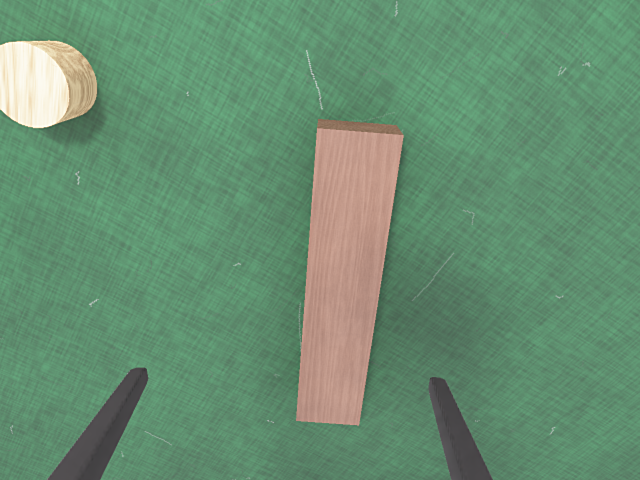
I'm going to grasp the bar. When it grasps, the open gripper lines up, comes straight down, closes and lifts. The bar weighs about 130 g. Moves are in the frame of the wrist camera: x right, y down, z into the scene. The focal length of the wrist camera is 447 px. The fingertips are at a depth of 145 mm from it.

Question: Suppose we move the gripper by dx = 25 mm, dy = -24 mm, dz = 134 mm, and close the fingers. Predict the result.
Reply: It's held firmly, and lifts cleanly.

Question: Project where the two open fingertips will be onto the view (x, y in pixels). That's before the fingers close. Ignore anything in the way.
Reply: (270, 270) and (416, 275)
